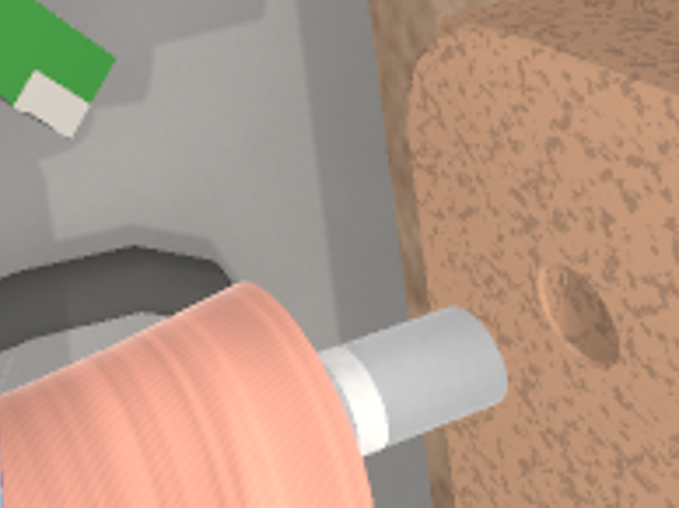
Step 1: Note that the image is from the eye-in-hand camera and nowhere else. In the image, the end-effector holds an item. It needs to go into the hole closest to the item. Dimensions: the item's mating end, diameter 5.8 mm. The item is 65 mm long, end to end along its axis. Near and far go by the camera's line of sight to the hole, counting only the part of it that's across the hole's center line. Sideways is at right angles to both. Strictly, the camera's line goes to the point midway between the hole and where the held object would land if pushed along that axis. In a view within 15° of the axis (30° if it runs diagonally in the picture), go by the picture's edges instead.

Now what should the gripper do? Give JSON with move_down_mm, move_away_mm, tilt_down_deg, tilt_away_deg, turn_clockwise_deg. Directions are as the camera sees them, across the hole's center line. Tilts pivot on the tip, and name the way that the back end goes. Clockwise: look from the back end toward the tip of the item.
{"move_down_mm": 0.0, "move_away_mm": 0.0, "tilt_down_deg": 0, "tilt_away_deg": 0, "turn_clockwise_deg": 0}
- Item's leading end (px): [475, 353]
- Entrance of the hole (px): [577, 314]
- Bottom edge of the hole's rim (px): [605, 364]
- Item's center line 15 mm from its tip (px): [288, 422]
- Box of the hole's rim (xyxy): [541, 266, 616, 364]
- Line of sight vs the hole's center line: 54 deg

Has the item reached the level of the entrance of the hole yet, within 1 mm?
No
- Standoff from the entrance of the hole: 9 mm
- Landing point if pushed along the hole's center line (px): [577, 315]
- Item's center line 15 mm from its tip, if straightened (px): [288, 422]
